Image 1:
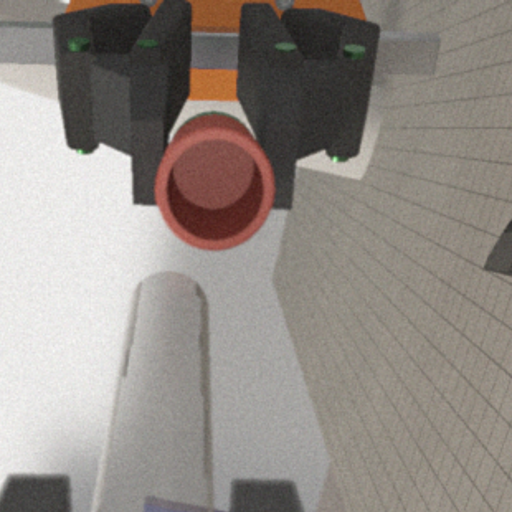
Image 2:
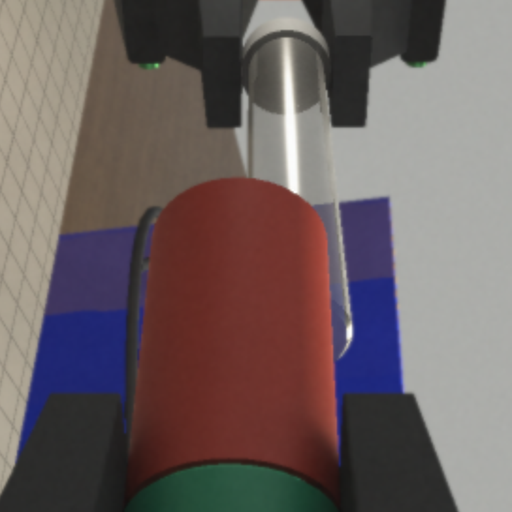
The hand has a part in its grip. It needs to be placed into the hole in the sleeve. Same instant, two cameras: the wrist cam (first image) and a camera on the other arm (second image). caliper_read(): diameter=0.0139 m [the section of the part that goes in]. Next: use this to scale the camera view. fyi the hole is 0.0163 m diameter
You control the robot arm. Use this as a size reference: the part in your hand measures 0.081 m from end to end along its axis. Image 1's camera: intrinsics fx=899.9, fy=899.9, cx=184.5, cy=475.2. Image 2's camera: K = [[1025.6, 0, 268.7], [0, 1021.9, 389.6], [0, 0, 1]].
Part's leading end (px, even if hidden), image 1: (168, 307)
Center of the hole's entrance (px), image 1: (215, 191)
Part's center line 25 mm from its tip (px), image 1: (163, 371)
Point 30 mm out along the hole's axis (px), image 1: (217, 220)
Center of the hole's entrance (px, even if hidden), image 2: (239, 244)
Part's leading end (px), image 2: (299, 338)
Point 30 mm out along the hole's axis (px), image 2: (243, 89)
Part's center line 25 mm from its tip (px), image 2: (294, 229)
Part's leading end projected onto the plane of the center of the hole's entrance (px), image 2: (299, 354)
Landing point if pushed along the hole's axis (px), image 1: (169, 303)
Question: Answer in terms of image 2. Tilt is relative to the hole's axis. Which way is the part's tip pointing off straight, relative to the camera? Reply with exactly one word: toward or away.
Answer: toward
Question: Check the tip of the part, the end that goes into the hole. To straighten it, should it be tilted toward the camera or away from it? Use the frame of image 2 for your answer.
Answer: Away from it
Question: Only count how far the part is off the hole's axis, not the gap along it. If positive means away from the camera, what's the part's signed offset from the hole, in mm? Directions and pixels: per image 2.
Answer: +19 mm
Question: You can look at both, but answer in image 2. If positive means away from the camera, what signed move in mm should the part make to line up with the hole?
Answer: -19 mm
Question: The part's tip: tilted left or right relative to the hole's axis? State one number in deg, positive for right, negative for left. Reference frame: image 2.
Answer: 1
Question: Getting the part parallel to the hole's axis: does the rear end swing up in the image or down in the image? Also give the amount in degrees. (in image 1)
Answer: 8 deg up
